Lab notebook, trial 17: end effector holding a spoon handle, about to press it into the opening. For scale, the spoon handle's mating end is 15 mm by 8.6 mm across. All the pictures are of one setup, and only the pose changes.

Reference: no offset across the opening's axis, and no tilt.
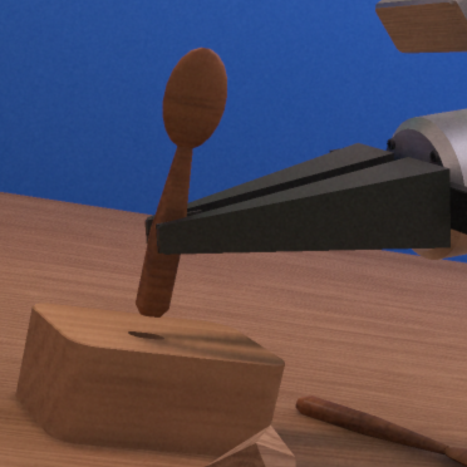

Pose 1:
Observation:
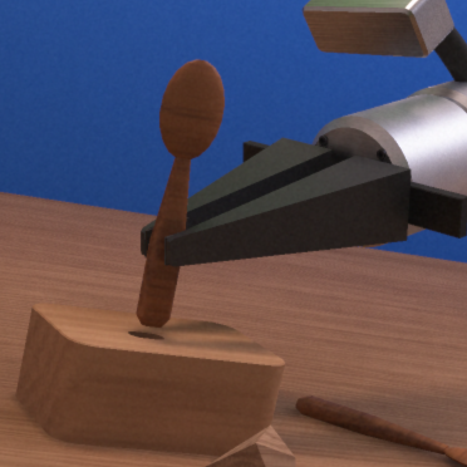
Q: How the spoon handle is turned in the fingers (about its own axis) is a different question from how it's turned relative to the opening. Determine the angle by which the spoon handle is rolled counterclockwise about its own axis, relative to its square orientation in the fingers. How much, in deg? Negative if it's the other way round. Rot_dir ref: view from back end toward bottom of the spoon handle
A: -24

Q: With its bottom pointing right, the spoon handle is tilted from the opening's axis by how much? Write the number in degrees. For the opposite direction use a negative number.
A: +1
